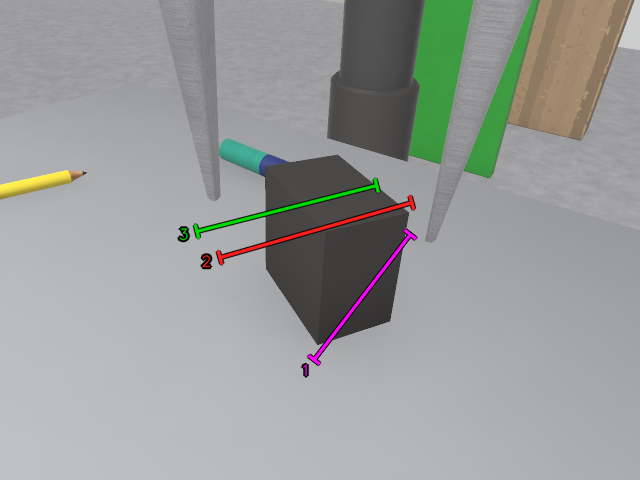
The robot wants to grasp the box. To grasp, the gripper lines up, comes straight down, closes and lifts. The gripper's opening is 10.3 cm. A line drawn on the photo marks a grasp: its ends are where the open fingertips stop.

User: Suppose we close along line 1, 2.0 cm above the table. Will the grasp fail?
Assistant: Yes
